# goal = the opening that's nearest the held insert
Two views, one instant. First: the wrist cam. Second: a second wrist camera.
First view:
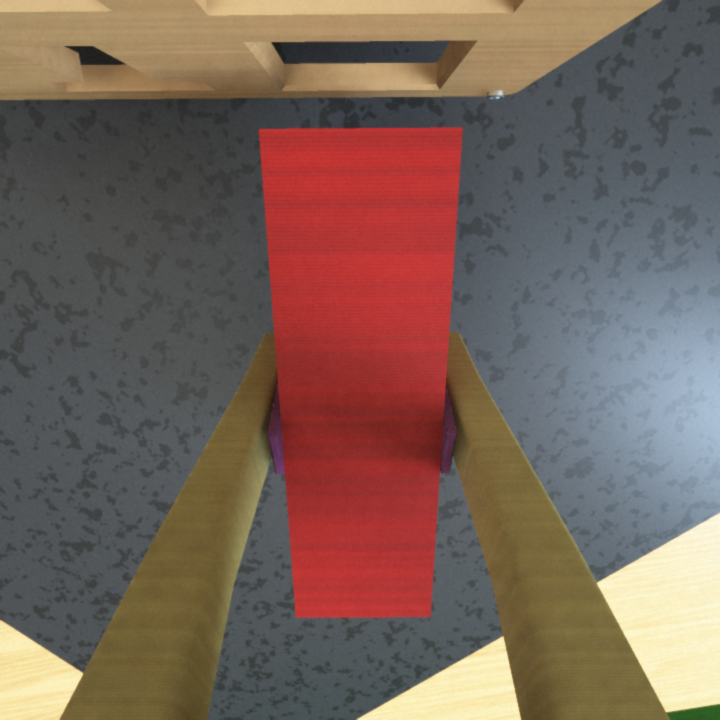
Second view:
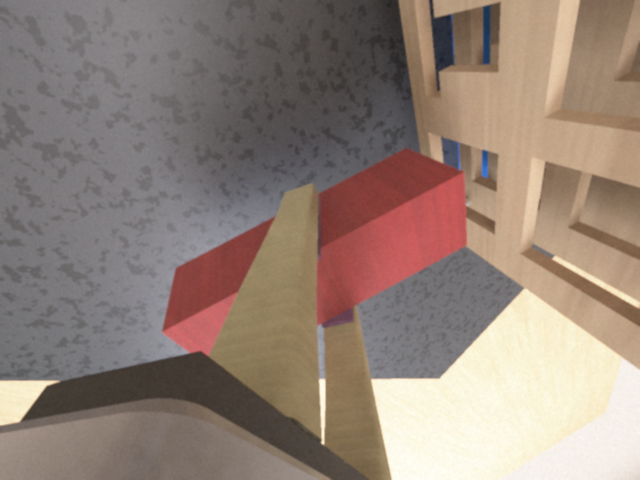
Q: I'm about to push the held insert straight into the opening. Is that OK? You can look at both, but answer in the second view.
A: Yes. It's lined up and straight, so push it straight in.
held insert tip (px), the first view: [360, 139]
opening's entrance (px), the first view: [360, 70]
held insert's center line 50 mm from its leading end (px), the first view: [361, 360]
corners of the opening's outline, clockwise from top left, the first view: [251, 44], [470, 42], [436, 89], [285, 90]
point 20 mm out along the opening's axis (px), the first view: [361, 177]
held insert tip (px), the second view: [435, 194]
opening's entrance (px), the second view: [460, 181]
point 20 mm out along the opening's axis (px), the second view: [421, 202]
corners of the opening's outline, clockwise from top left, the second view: [430, 134], [495, 155], [492, 231], [437, 199]
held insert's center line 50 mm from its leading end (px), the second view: [335, 247]
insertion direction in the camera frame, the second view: [0.88, -0.47, 0.04]
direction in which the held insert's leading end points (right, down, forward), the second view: [0.88, -0.47, 0.04]
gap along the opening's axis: 13 mm
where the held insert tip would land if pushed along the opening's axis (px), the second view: [460, 181]
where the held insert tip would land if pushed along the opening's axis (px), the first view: [360, 70]

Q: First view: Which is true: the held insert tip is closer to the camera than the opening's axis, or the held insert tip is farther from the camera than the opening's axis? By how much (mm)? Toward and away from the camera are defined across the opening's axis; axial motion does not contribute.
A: 0 mm
